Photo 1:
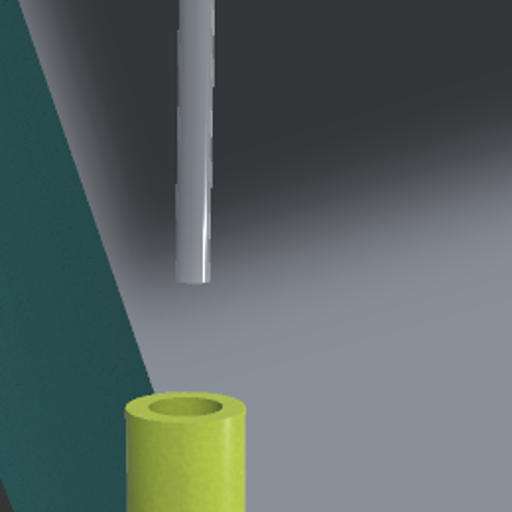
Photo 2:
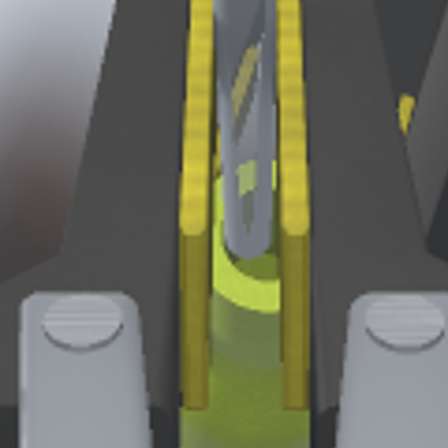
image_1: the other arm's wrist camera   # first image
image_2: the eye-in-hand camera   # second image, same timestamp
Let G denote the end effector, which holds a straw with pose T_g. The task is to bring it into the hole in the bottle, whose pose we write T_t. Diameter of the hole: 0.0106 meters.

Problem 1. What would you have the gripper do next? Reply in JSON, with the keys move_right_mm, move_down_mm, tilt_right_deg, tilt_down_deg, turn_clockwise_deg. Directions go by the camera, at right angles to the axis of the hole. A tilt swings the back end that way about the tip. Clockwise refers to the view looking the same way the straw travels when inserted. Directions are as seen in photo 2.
{"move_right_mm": 2.6, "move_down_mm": -4.5, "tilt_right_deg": 1, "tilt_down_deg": 0, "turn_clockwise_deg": 0}
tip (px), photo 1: x=192, y=281
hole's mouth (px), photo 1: x=185, y=406
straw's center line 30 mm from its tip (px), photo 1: x=195, y=62
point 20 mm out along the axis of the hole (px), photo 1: x=184, y=265
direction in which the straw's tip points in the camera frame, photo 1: [-0.02, 0.98, 0.21]
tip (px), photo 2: x=247, y=235
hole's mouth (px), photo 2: x=268, y=234
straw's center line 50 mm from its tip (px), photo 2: x=246, y=81
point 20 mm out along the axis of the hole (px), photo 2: x=273, y=184
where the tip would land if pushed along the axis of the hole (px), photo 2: x=245, y=275
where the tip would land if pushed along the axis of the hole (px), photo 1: x=193, y=397

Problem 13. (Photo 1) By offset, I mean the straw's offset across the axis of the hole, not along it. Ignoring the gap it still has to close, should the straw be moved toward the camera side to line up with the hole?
Yes

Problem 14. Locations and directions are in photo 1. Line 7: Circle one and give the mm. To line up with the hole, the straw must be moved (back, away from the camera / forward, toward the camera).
Forward, toward the camera, 5.1 mm

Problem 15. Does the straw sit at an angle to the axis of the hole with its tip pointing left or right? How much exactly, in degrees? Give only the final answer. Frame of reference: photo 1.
left, 1°
